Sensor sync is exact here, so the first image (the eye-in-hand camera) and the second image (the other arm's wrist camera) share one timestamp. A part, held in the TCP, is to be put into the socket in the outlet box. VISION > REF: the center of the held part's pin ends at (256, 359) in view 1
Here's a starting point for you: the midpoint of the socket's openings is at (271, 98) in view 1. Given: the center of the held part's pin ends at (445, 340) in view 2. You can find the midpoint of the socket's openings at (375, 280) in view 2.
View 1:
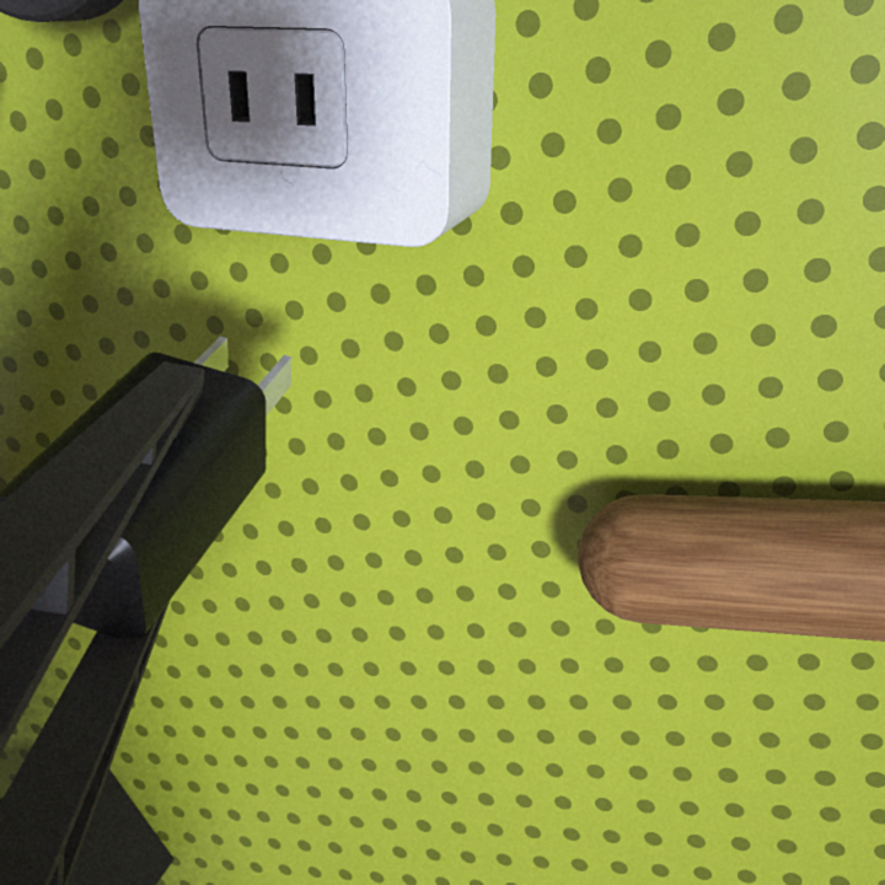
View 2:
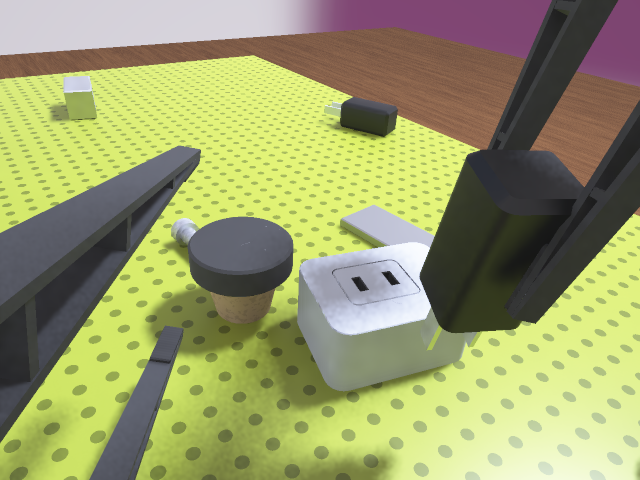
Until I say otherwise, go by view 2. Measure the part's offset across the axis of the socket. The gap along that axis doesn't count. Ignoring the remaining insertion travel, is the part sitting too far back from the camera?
No.
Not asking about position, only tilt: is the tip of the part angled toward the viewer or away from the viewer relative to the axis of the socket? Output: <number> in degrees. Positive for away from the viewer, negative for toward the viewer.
+9
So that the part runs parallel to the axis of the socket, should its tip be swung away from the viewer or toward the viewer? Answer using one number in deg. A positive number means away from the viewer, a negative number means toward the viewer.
-9
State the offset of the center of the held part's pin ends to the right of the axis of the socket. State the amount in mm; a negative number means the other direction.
+25.6
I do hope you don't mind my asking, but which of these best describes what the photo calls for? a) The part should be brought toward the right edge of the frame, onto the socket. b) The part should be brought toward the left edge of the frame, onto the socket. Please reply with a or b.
b
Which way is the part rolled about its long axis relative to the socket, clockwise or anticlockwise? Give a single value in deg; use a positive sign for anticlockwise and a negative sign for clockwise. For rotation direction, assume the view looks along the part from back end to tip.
-10
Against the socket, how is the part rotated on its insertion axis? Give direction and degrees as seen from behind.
Clockwise 10°
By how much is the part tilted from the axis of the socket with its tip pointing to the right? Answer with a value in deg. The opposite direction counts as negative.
-7
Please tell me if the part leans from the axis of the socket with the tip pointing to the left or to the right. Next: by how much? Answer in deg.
left, 7 degrees
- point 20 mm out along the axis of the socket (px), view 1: (210, 109)
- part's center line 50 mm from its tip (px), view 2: (516, 205)
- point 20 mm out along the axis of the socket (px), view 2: (382, 235)
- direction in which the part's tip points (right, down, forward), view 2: [-0.13, 0.72, 0.68]
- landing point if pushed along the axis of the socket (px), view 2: (438, 367)
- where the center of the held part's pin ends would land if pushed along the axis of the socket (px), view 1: (285, 340)
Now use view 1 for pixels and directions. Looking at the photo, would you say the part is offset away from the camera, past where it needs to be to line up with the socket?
Yes
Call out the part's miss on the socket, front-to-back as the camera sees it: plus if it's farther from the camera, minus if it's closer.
+19.0 mm
